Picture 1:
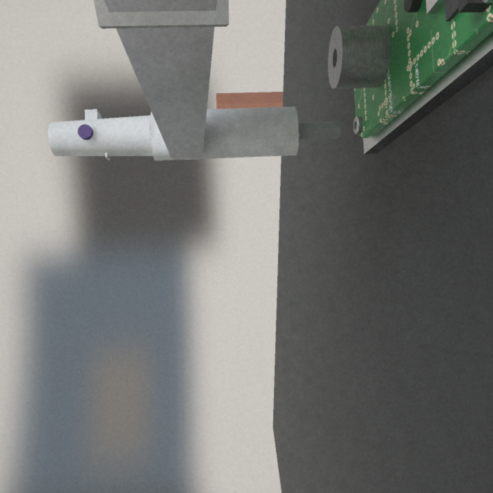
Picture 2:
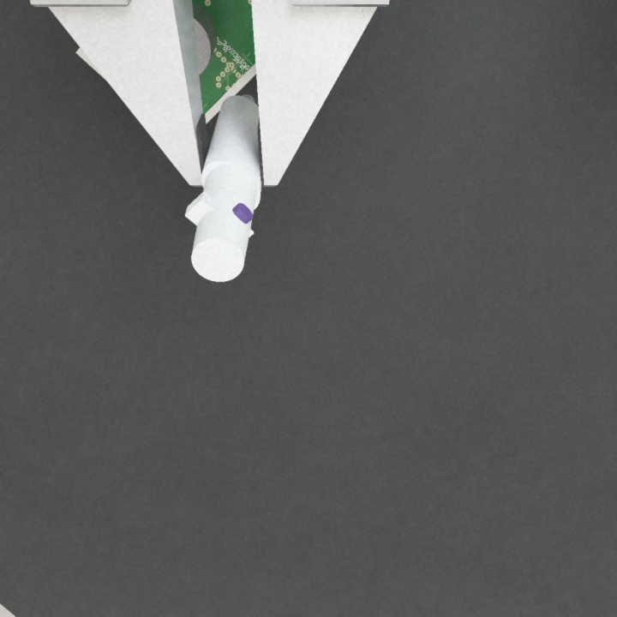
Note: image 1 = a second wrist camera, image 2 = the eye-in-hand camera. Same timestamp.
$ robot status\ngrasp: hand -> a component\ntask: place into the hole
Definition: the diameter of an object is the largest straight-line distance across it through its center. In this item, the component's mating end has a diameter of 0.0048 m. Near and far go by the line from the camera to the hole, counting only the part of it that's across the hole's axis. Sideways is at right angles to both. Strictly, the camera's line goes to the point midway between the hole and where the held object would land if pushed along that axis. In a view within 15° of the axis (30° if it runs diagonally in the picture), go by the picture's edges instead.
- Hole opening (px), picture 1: (334, 58)
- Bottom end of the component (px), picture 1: (338, 129)
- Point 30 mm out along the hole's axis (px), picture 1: (238, 60)
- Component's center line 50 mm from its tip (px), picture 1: (171, 135)
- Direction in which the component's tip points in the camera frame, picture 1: [1.00, -0.05, 0.07]
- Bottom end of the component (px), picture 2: (247, 102)
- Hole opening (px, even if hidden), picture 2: (178, 46)
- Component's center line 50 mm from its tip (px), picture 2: (233, 177)
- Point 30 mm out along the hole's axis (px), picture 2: (156, 80)
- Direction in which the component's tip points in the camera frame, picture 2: [-0.02, -0.63, 0.77]
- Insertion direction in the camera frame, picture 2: [0.00, -0.64, 0.77]
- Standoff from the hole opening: 0.8 mm
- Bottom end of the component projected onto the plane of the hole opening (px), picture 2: (247, 101)
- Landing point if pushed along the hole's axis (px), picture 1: (341, 129)

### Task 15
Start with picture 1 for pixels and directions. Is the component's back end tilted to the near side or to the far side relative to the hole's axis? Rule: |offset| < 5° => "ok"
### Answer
ok

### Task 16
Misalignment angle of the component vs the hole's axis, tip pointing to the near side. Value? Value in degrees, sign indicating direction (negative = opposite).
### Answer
-1

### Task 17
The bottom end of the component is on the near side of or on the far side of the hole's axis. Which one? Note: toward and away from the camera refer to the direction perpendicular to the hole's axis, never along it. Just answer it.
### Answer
Near side

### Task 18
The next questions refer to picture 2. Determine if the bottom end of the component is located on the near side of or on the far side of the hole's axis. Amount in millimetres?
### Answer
Far side, 4.5 mm

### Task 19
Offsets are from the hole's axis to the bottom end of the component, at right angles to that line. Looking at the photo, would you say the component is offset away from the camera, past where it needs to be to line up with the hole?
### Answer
Yes
